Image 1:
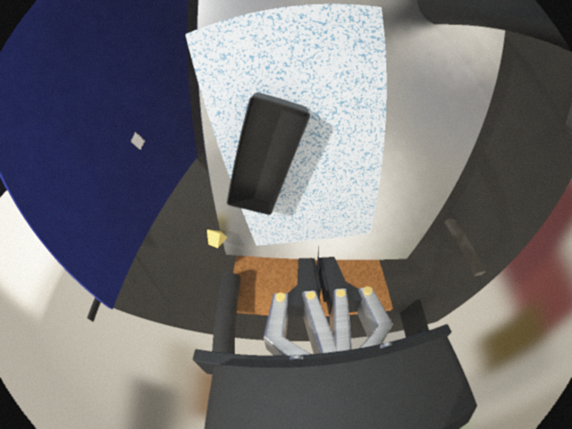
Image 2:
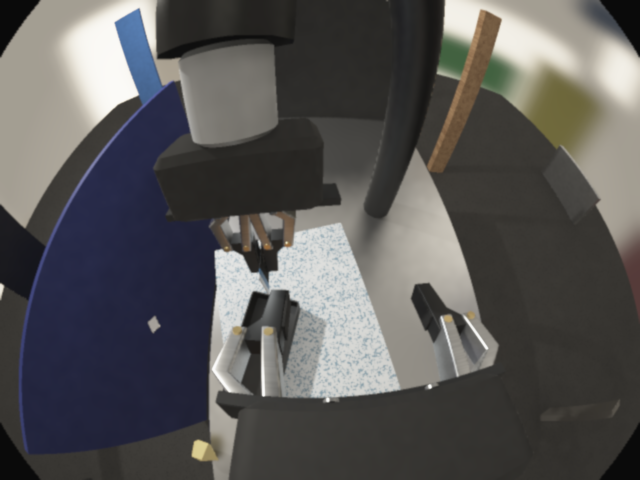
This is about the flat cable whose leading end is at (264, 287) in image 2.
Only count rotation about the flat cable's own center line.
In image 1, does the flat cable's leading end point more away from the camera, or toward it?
Away
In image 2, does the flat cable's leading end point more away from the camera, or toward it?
Toward
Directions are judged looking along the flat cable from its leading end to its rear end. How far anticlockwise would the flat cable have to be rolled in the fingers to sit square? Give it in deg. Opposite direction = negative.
-9
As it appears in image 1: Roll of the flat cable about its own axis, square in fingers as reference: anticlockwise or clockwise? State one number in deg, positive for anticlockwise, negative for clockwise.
-9
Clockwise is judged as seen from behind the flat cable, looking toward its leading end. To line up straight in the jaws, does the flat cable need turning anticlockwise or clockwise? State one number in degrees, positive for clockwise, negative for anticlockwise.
-9
